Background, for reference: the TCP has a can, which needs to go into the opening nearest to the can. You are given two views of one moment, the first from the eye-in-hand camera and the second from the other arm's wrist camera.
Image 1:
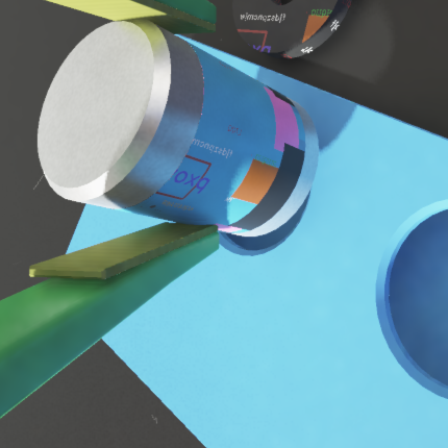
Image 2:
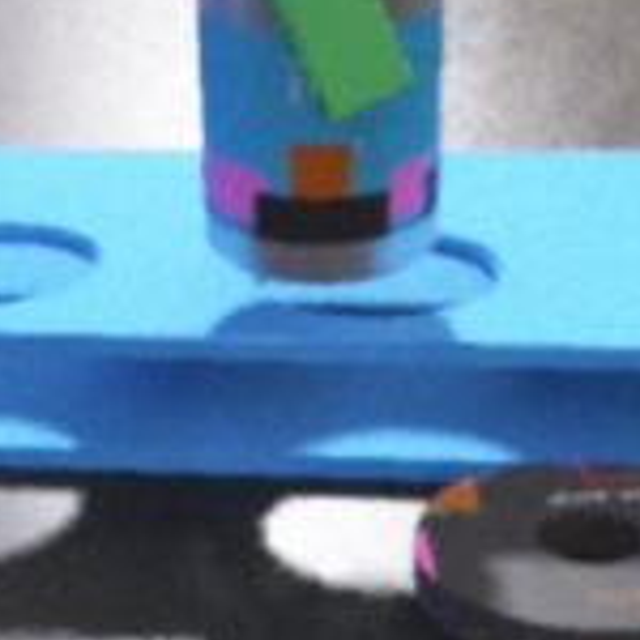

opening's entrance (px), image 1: [253, 179]
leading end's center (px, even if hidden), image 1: [264, 165]
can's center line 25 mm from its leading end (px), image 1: [193, 139]
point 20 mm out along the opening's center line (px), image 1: [199, 169]
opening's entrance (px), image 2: [377, 269]
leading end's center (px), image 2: [321, 239]
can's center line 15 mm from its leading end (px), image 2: [320, 152]
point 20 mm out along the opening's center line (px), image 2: [376, 152]
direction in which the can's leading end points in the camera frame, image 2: [0.02, 0.88, 0.48]
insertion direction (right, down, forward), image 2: [0.03, 0.92, 0.40]
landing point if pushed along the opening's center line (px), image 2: [322, 282]
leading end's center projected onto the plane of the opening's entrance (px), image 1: [281, 169]

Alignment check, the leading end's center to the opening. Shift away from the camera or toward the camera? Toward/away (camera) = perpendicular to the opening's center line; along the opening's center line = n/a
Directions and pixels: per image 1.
away

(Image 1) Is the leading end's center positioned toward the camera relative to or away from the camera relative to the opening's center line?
toward

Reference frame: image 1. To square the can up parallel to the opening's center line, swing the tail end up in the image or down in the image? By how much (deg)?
down, 5°

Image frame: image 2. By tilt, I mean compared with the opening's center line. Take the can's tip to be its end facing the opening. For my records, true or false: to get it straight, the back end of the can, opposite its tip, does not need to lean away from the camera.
False

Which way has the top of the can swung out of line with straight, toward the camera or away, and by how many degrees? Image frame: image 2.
Toward the camera, 5°
